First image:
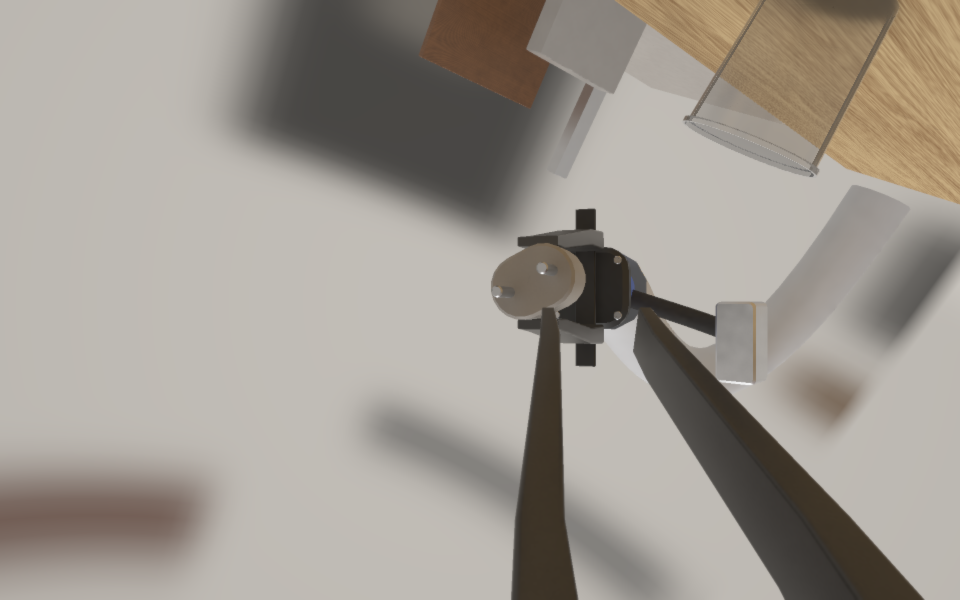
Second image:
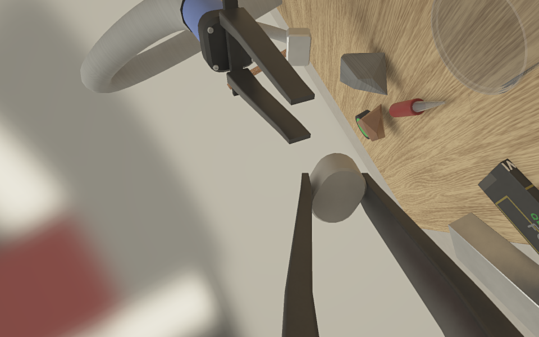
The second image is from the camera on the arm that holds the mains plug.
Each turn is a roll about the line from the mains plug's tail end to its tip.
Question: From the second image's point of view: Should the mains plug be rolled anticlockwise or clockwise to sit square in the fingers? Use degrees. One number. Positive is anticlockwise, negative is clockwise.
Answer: 26
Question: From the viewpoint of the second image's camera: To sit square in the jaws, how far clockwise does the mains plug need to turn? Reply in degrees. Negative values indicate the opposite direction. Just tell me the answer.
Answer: -26
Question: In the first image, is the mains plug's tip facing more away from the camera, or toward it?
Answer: Toward
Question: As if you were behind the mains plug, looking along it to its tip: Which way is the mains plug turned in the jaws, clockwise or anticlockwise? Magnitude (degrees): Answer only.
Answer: 26 deg clockwise
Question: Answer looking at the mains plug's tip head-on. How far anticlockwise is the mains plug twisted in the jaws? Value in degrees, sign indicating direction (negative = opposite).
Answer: 26
